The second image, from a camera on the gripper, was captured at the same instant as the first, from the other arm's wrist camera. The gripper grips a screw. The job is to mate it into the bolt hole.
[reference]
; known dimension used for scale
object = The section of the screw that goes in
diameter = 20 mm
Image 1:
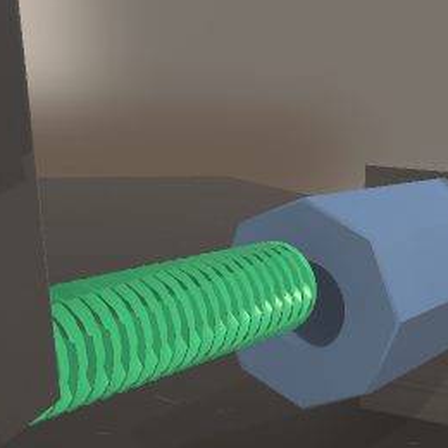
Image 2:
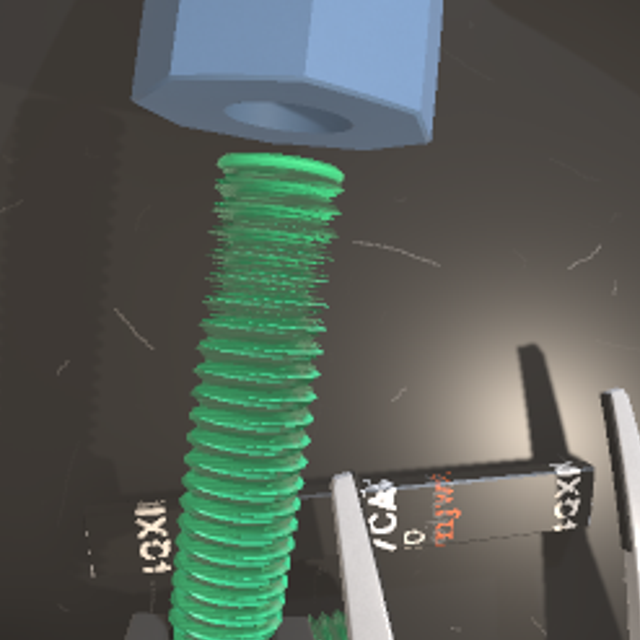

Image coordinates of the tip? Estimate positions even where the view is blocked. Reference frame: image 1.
(280, 285)

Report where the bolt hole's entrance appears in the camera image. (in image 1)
(304, 305)

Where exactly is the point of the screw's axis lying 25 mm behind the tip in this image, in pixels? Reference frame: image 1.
(206, 306)

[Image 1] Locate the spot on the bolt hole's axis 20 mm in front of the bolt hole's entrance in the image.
(253, 323)

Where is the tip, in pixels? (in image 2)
(281, 164)

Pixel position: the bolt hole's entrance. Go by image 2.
(288, 118)

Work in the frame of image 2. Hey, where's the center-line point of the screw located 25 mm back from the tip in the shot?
(262, 323)

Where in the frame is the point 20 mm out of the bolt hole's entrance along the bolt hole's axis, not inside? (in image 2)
(274, 237)

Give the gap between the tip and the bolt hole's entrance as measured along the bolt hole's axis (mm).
8.8

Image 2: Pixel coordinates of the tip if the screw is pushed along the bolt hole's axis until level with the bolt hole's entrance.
(287, 109)

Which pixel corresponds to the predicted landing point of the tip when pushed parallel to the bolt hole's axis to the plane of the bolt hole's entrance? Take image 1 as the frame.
(302, 279)

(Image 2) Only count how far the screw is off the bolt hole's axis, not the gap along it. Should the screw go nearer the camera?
No

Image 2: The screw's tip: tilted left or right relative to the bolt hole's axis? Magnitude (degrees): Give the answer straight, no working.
0 degrees

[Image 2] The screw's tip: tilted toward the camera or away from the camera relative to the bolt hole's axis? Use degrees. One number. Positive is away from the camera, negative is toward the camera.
0

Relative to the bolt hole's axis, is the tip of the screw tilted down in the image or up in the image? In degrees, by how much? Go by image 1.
0 degrees
